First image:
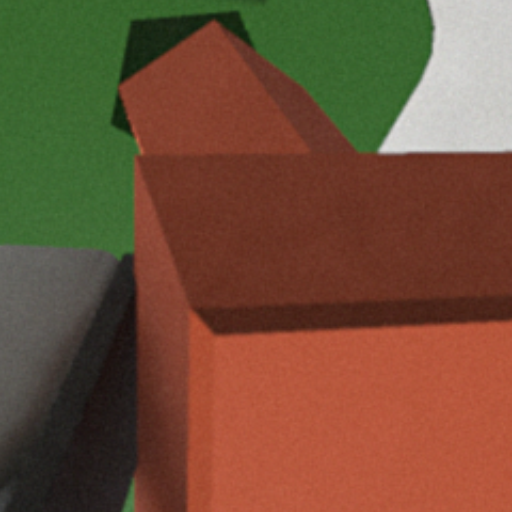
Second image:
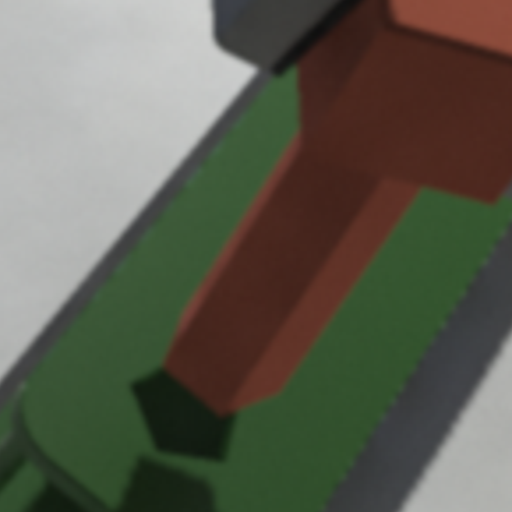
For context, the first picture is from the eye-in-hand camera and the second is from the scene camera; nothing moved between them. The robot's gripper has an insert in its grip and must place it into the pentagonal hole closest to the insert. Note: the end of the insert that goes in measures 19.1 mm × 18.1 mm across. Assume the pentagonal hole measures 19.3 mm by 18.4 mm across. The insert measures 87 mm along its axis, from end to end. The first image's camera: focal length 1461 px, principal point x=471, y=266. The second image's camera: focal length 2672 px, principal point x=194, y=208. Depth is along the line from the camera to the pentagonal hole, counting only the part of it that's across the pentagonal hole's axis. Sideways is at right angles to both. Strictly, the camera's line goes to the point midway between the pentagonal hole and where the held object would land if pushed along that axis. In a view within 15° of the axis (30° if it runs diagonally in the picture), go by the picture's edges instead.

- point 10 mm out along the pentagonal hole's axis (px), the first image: x=199, y=104
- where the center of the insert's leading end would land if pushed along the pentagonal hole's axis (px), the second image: x=180, y=406
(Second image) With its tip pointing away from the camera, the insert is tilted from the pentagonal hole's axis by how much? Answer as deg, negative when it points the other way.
-1
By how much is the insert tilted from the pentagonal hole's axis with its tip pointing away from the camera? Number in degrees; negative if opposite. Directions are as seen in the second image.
-1
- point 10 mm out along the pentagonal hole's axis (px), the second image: x=215, y=379
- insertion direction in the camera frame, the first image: [-0.24, -0.28, 0.93]
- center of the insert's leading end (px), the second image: x=220, y=362
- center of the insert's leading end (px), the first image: x=212, y=116
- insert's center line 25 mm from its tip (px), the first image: x=254, y=189
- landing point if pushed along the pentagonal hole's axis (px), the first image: x=203, y=93
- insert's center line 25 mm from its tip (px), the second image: x=286, y=263
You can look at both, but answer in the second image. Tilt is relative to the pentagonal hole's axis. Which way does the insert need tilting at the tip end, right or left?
Left
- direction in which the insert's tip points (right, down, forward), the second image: [-0.37, 0.61, 0.70]
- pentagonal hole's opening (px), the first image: x=194, y=88
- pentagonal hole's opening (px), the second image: x=186, y=411
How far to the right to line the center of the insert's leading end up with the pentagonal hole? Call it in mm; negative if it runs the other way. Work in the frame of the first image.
-1
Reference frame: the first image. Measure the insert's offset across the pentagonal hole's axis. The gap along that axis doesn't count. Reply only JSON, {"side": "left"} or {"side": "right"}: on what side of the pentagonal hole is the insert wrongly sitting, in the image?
{"side": "right"}
